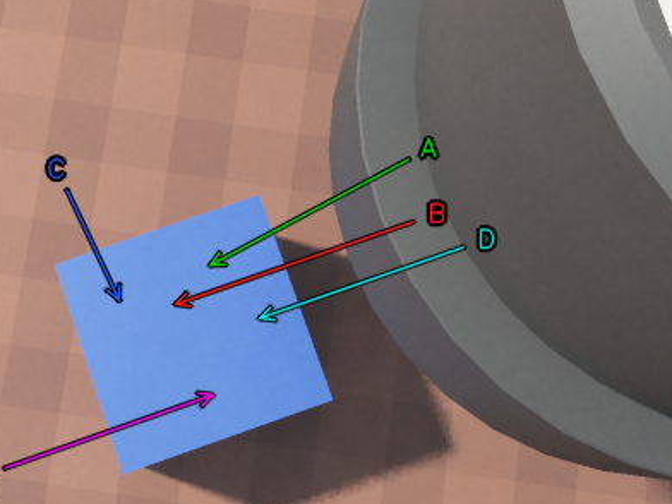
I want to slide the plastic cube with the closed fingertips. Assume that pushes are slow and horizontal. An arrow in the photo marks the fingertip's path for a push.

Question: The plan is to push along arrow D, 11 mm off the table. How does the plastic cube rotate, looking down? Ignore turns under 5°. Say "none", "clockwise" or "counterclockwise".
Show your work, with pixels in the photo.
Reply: The push goes from (463, 247) to (260, 318).
In the photo, it goes mostly left.
The center of mass is at (194, 338).
The push's line passes through the center of mass.
Pushing left, through the center of mass, slides it with almost no turn.
Answer: none
